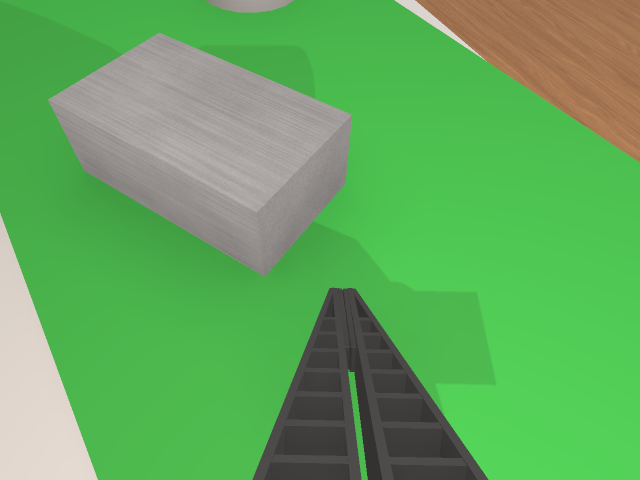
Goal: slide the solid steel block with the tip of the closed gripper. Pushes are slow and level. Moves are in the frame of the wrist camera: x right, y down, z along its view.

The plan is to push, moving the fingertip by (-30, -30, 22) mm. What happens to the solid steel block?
It slides along with almost no turn.

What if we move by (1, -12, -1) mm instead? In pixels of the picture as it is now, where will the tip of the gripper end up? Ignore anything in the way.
(346, 261)

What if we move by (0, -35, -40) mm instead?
(349, 176)

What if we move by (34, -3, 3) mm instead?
(440, 289)
